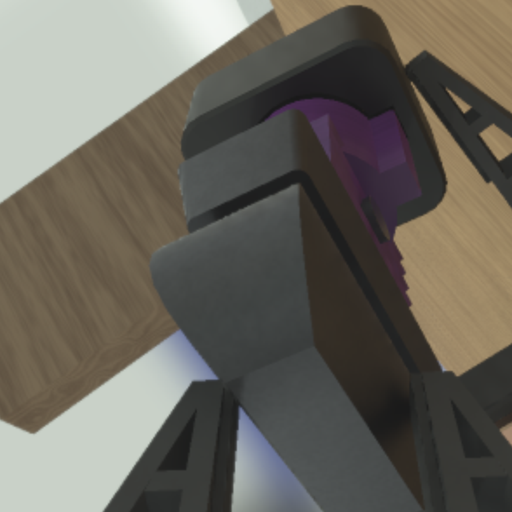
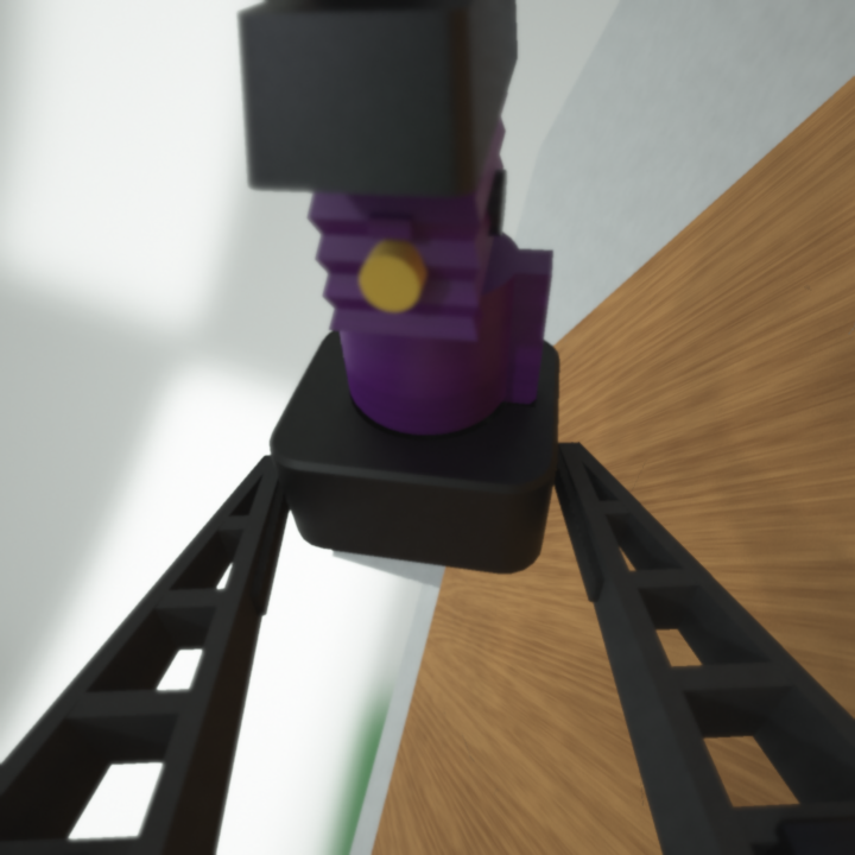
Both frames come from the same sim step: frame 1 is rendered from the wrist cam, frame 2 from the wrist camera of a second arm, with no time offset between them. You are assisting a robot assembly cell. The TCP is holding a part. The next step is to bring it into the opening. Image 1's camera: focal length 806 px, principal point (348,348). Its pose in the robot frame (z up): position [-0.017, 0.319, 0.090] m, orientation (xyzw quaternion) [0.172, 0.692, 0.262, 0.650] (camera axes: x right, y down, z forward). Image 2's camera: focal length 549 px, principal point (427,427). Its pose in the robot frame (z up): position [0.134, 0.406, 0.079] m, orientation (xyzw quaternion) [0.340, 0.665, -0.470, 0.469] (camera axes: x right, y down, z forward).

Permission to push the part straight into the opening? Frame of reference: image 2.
Yes. It's lined up and straight, so push it straight in.
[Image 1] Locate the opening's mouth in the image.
(317,161)
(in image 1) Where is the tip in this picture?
(317,162)
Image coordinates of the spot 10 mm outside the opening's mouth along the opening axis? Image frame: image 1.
(318,183)
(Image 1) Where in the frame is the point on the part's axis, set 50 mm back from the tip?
(324,298)
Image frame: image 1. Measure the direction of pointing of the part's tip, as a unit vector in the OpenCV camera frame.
[-0.05, -0.62, 0.78]
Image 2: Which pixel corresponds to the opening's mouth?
(429,383)
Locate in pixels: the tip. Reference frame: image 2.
(429,381)
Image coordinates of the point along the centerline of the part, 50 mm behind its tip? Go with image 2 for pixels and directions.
(415,57)
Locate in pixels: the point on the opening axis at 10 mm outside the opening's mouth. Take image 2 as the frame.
(427,338)
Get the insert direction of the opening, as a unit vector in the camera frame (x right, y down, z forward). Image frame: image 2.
[0.04, 0.72, 0.69]
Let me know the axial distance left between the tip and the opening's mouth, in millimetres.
1 mm
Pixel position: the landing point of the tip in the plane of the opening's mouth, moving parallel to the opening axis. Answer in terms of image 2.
(429,384)
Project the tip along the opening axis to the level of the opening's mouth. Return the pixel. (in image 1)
(317,161)
